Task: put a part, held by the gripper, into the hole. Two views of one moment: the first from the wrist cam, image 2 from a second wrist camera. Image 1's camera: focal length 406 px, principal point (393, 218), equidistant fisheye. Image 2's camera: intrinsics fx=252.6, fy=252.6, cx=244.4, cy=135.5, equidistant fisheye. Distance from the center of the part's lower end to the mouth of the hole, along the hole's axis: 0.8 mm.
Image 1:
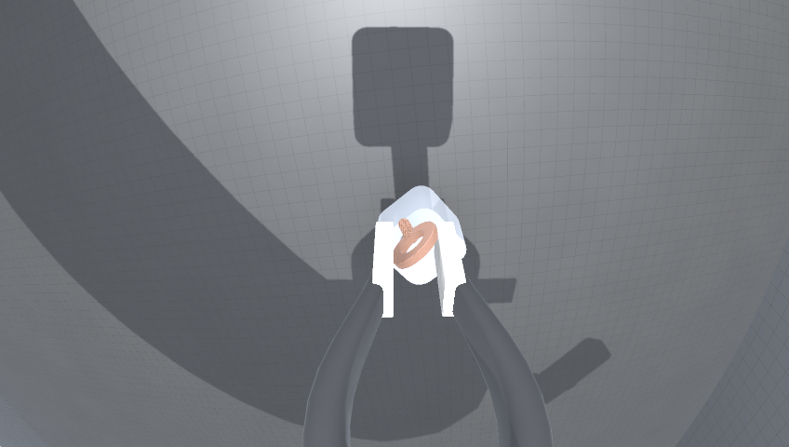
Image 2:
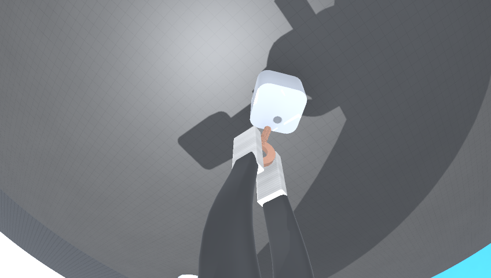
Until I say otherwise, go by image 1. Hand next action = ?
Tilt the part's back end 8° left and 12° away from the camera, pivoting on its tip. Shift the part 1.3 mm right and 10.5 mm away from the camera. Then slide it straight in.
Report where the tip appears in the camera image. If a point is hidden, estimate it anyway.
(403, 223)
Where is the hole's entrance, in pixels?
(407, 240)
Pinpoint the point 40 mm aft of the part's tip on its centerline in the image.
(418, 252)
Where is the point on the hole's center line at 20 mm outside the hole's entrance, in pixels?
(408, 262)
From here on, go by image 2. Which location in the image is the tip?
(267, 128)
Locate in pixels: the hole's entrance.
(277, 120)
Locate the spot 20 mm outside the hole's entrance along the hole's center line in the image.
(278, 135)
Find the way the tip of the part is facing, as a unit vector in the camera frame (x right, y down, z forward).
[0.30, -0.57, 0.77]
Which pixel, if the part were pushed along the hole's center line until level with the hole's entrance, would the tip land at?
(267, 128)
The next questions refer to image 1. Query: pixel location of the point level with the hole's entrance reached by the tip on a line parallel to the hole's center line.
(403, 222)
